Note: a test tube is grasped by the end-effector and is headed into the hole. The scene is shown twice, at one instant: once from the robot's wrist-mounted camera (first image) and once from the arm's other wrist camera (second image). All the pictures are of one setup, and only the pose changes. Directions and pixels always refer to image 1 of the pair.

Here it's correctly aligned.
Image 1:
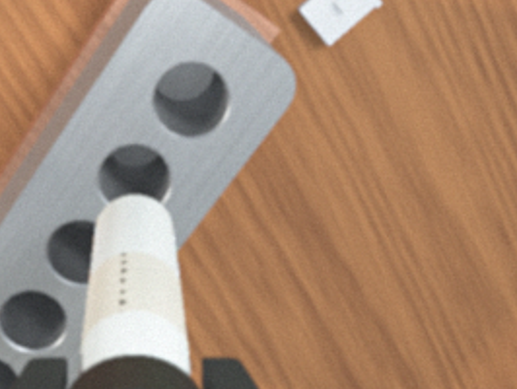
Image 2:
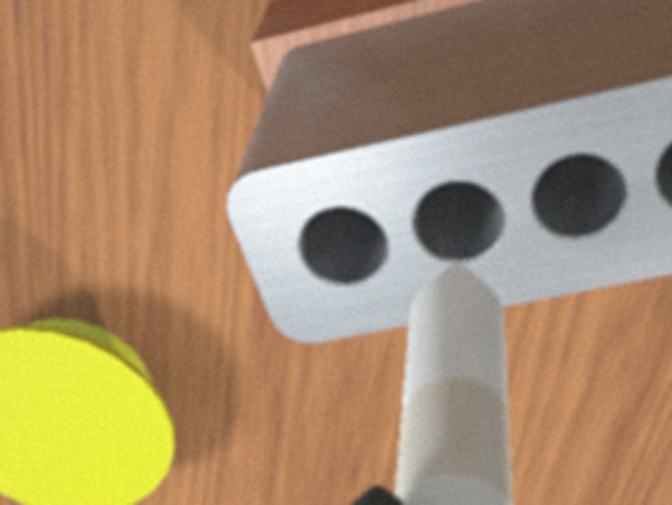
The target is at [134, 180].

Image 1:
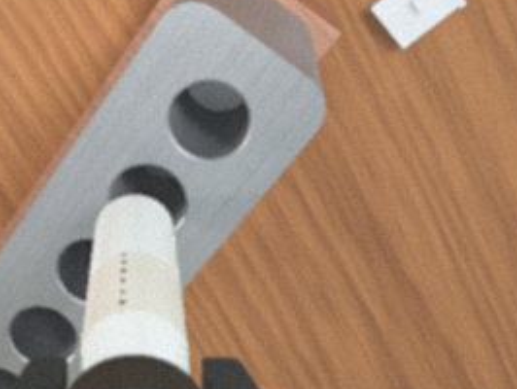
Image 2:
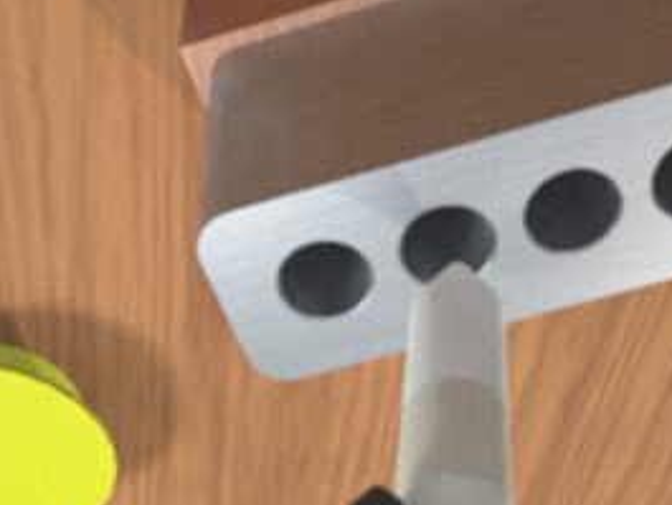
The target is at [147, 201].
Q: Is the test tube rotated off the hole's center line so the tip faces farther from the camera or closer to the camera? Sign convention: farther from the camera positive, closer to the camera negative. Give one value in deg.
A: 5

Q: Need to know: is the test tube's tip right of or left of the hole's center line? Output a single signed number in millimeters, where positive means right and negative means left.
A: -2.2
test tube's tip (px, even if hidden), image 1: [134, 206]

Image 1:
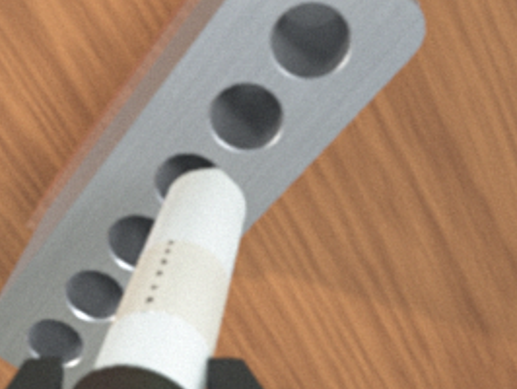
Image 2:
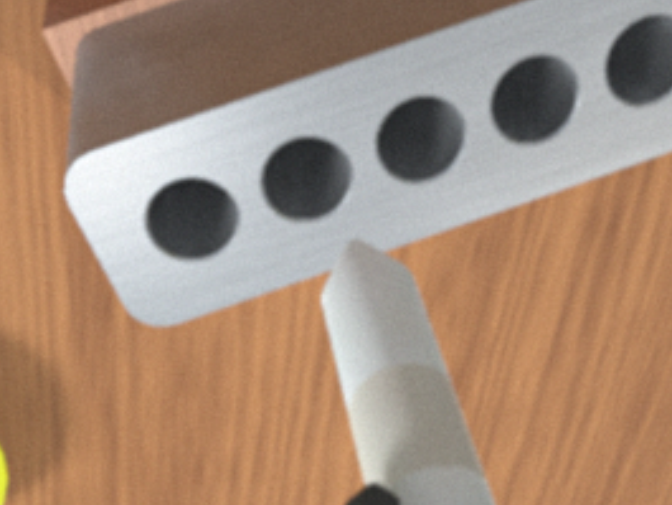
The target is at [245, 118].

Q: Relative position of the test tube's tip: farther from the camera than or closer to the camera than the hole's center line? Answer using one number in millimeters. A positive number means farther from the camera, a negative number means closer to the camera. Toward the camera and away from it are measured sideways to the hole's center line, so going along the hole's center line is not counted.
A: 2.8

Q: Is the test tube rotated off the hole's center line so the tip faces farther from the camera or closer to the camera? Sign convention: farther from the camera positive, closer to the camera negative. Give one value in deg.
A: 3

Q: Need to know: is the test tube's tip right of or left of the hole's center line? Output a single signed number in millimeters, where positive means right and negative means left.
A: -3.8
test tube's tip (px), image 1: [215, 176]

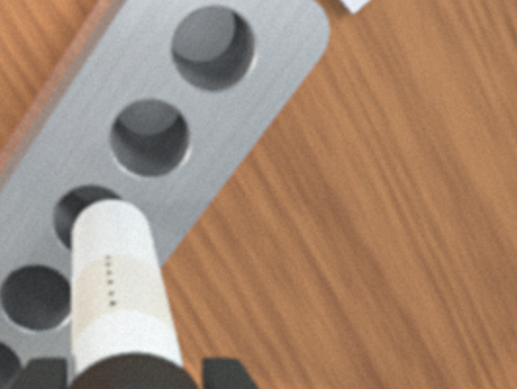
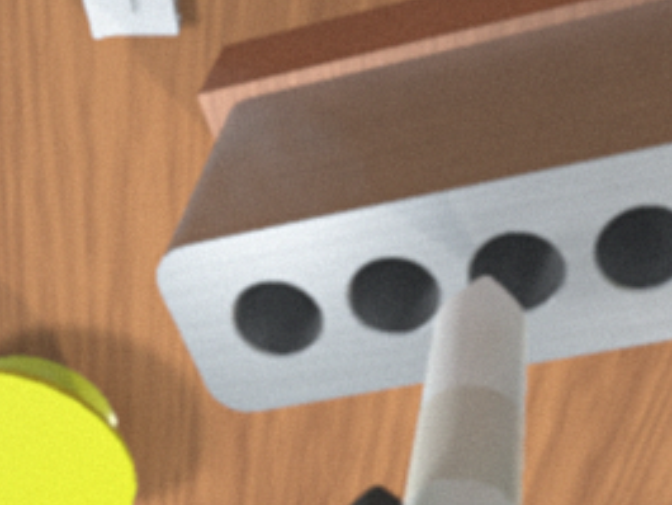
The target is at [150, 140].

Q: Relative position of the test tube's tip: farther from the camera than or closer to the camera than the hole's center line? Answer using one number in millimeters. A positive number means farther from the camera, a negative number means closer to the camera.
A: 14.9

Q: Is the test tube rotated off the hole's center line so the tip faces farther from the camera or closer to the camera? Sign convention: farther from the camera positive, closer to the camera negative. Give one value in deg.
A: 0

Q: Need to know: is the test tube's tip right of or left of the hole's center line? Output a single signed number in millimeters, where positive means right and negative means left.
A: -8.4
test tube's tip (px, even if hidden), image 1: [108, 212]

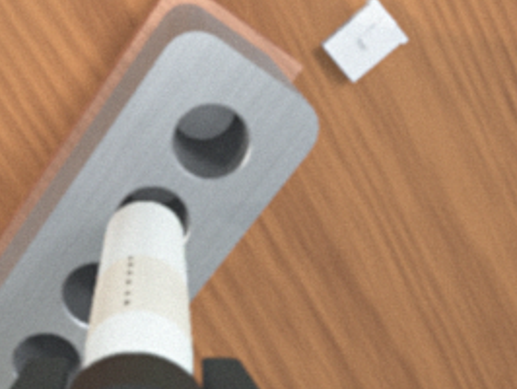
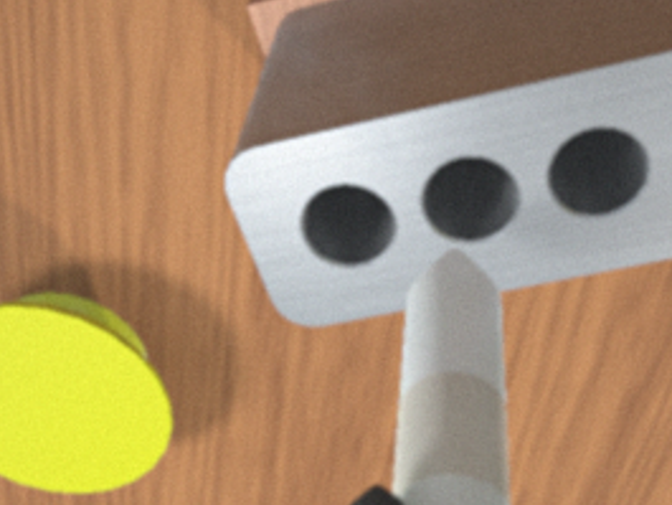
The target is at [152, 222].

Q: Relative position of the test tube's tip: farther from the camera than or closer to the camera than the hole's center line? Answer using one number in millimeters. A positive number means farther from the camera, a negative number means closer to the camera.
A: -5.4

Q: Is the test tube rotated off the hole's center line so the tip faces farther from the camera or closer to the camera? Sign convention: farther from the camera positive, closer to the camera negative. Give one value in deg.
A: 0

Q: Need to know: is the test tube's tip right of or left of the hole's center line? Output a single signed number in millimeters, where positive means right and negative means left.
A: -1.5
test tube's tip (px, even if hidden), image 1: [145, 214]
